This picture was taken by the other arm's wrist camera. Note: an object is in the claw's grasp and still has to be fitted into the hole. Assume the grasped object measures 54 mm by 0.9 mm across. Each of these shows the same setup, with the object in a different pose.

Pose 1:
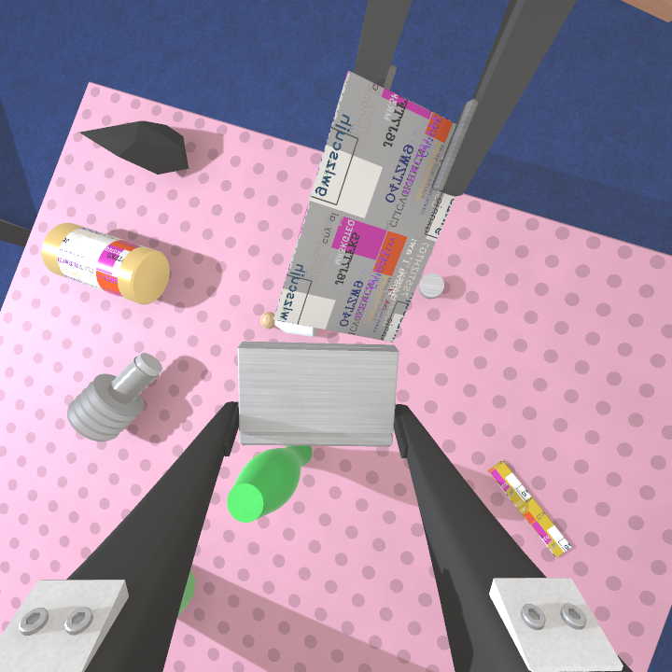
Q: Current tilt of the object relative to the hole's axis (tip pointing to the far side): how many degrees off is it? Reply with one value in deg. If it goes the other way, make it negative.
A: 9

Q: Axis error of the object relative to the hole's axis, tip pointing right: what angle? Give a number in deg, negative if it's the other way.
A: -17

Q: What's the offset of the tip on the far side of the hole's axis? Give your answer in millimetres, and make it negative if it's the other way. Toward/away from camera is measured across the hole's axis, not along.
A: 1.0

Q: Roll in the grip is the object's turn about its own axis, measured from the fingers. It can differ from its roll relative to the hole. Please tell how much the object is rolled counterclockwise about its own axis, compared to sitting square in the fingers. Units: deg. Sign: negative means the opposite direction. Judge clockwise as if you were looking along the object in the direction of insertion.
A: 18

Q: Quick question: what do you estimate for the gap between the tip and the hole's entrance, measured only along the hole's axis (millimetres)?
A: 6.2 mm

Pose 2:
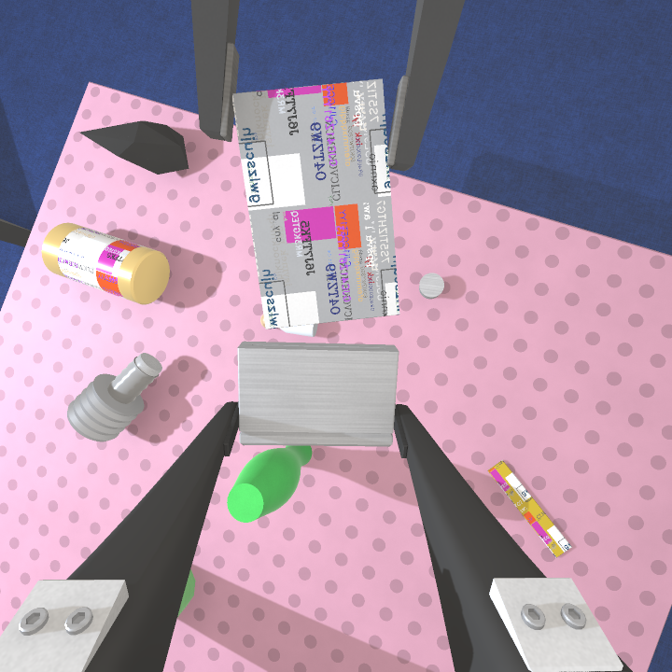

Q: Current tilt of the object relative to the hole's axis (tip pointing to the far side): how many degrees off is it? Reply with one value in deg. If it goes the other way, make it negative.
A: 0

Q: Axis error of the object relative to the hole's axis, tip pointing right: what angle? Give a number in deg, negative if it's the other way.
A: 8

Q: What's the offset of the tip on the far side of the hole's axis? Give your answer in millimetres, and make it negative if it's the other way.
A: -1.0

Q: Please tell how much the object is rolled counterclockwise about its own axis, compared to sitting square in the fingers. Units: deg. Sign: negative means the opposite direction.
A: 0

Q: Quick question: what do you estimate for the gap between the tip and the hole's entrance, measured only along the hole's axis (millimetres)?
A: 10.6 mm

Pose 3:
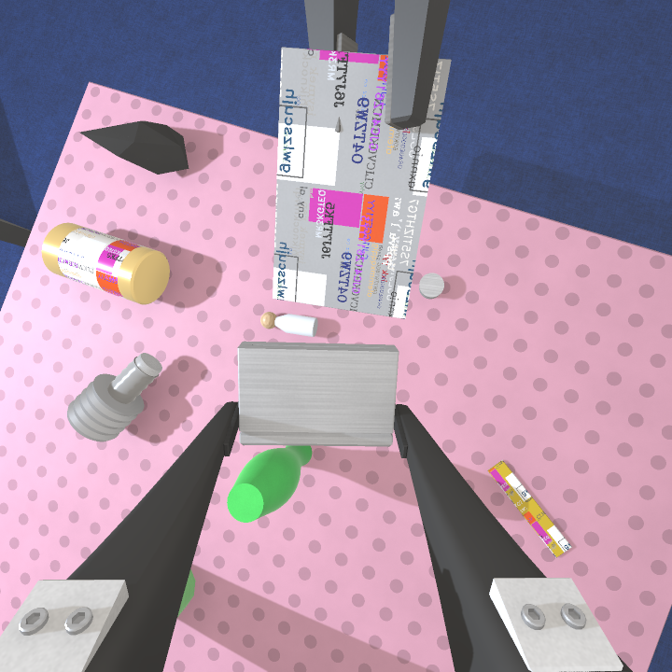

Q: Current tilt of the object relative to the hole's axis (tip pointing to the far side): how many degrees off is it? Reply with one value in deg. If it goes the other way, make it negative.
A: 11

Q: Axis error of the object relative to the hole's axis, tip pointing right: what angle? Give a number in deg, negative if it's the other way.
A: -4

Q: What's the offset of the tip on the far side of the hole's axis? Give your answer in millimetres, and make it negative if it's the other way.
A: -0.5

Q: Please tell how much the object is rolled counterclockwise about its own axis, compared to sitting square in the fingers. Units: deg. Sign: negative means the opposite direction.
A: 28

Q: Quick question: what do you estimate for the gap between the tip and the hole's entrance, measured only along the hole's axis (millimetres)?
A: 16.0 mm

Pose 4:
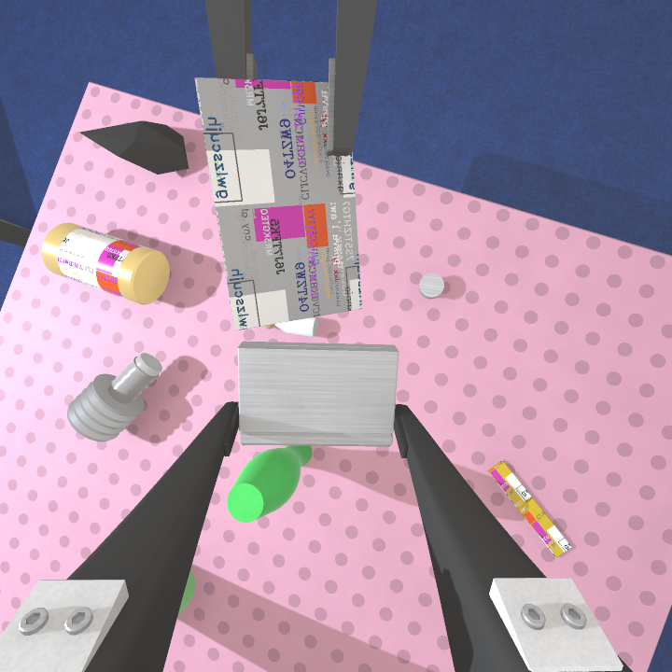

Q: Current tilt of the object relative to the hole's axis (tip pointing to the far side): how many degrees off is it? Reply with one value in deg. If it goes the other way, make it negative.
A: 4

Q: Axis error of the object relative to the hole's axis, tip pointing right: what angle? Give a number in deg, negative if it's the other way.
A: 7

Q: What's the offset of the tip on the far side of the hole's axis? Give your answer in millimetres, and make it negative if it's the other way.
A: 2.7

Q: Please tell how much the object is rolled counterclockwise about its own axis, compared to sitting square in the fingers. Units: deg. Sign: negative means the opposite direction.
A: 20

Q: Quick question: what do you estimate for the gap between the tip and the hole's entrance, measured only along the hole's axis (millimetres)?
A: 10.7 mm

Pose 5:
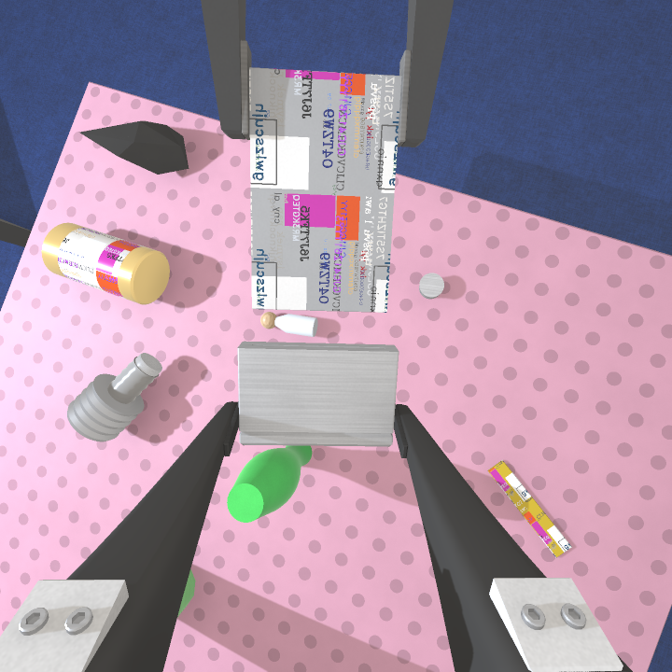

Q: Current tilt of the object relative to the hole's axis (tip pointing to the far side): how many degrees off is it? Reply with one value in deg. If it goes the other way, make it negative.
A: 0

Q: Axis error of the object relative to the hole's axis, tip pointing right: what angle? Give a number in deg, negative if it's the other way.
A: 0

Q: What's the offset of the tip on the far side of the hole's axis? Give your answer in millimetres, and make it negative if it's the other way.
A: 0.0

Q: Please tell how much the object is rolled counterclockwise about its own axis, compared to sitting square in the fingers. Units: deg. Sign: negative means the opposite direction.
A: 0

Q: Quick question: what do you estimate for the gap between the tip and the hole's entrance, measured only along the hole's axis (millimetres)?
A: 14.8 mm

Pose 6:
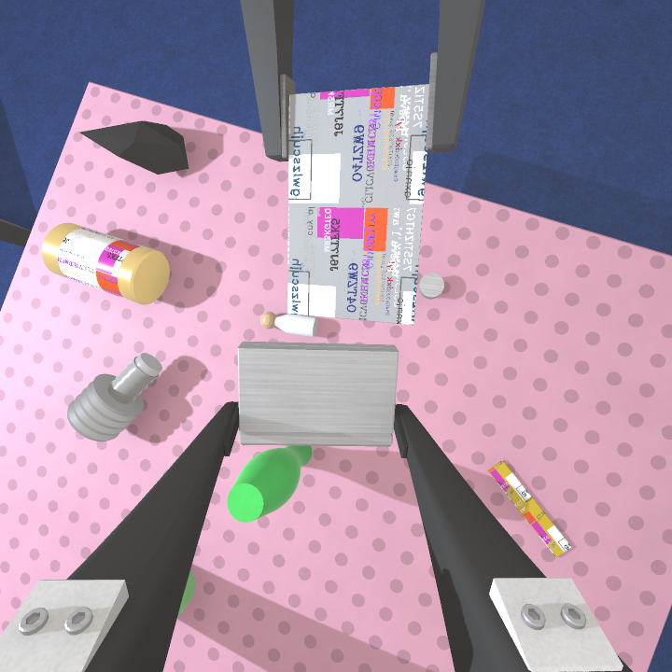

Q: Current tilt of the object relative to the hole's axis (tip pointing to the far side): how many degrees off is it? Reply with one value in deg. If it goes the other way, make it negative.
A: 0

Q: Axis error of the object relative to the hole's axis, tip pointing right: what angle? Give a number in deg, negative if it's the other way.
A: 0

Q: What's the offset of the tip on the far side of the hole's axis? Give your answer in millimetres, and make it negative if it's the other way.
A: 4.3

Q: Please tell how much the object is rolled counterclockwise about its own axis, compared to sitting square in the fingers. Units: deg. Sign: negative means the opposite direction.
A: 4

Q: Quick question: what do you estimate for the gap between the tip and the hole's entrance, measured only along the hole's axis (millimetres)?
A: 11.0 mm

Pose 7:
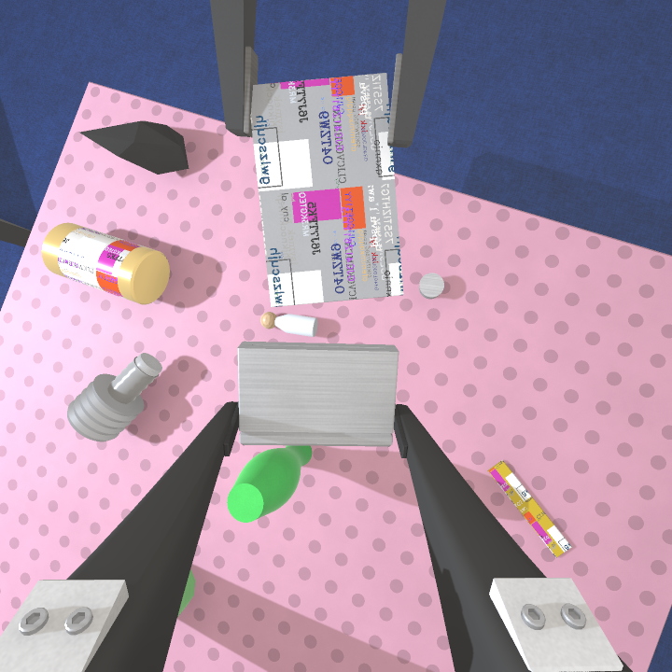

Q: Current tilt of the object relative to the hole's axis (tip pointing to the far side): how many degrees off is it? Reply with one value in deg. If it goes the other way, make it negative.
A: -7

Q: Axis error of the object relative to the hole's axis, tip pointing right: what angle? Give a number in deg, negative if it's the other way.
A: 7

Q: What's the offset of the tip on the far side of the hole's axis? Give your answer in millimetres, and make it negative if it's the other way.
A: 2.8

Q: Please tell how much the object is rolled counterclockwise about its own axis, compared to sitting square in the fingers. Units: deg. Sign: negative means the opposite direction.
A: 6

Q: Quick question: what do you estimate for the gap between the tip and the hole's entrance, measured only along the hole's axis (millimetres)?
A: 18.4 mm

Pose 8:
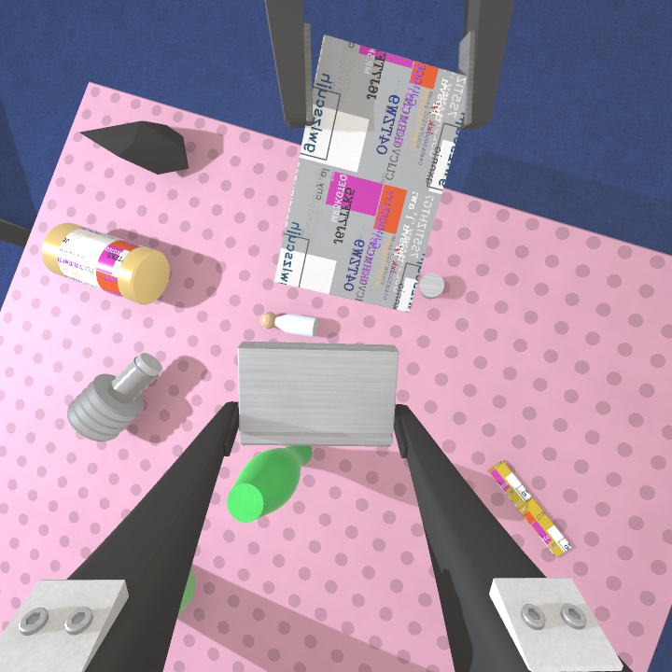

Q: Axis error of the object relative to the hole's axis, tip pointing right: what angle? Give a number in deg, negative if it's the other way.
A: -11

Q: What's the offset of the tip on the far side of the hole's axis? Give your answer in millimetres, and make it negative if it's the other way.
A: -3.1

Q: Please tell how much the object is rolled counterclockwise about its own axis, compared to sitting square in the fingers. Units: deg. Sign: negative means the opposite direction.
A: -5

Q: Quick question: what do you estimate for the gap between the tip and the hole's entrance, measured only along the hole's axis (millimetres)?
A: 20.9 mm
